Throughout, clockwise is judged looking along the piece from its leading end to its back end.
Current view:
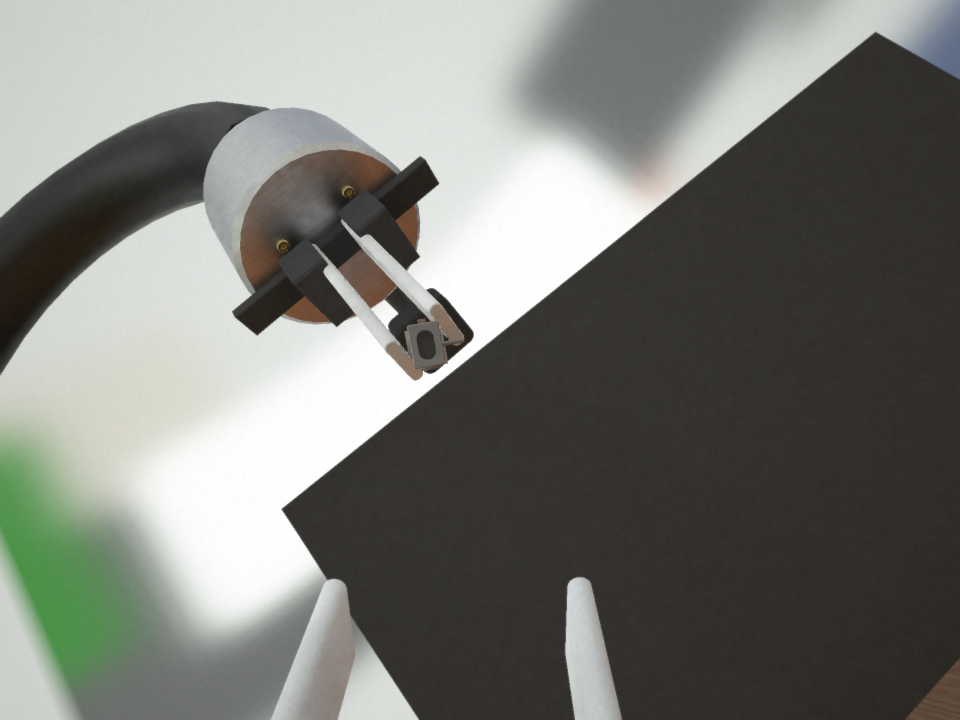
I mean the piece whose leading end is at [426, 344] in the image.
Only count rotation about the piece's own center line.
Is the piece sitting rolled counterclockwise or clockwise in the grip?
Clockwise

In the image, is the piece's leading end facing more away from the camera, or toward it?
Toward
